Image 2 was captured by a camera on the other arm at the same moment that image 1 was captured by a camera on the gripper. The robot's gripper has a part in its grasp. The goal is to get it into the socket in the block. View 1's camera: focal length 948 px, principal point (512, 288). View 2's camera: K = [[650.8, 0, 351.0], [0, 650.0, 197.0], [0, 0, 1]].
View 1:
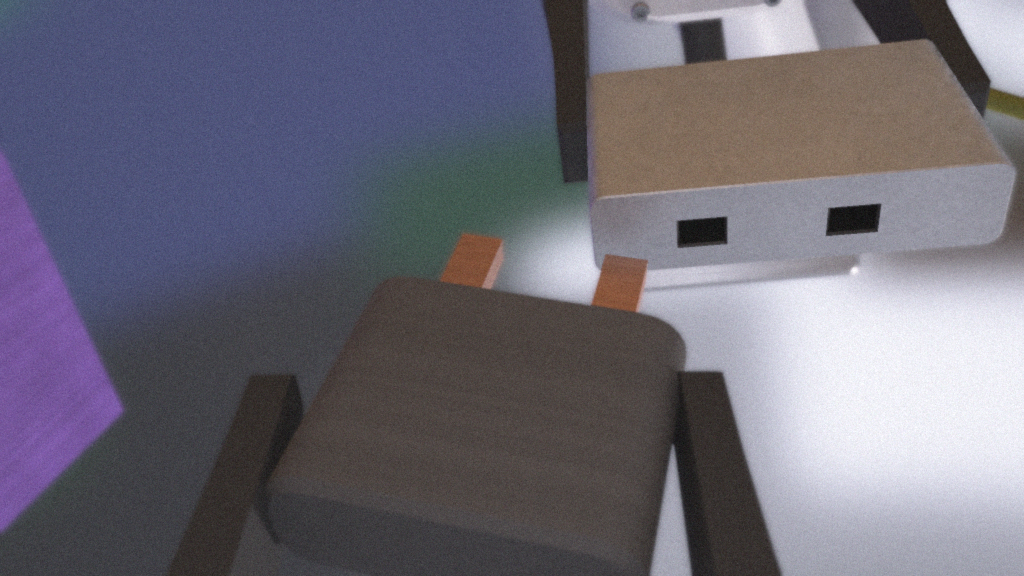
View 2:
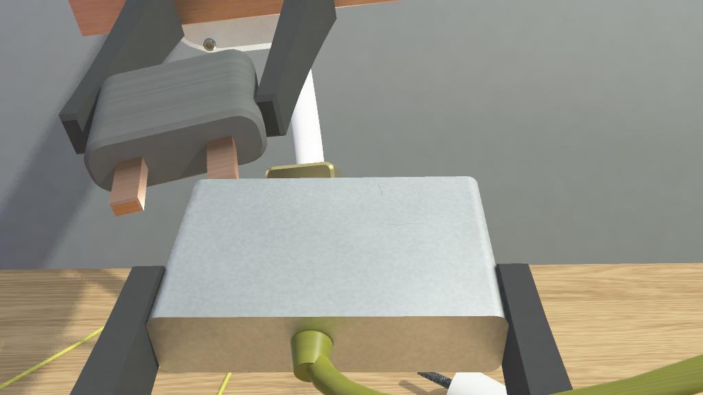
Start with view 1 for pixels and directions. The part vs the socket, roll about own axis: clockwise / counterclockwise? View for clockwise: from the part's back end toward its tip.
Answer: Clockwise

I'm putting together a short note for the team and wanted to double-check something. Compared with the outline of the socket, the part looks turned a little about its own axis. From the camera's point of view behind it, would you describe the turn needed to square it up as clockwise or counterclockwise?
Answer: Counterclockwise

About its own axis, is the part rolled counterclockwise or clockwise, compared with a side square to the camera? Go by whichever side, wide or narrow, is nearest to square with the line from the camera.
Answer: Counterclockwise

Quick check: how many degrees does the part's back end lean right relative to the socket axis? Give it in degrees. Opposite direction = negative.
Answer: -12

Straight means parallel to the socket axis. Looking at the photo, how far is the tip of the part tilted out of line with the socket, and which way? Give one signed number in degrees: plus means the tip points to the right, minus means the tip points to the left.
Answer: 12°

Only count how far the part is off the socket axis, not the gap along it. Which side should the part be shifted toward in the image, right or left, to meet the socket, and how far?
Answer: Right, 33 mm

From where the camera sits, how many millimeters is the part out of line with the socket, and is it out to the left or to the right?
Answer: 33 mm, to the left

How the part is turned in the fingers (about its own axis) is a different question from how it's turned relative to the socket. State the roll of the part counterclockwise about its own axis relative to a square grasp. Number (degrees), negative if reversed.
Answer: -1
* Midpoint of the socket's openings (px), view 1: (776, 226)
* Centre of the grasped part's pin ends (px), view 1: (554, 254)
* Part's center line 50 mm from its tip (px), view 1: (457, 526)
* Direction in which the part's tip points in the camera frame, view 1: [0.25, -0.64, 0.73]
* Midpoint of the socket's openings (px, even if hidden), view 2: (323, 202)
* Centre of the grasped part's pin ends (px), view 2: (175, 196)
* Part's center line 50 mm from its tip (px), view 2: (180, 92)
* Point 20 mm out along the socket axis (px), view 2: (328, 150)
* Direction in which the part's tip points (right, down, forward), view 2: [0.19, 0.59, -0.78]
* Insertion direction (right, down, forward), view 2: [-0.02, 0.62, -0.79]
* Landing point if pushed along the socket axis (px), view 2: (172, 205)
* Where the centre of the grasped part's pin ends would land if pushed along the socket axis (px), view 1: (554, 242)
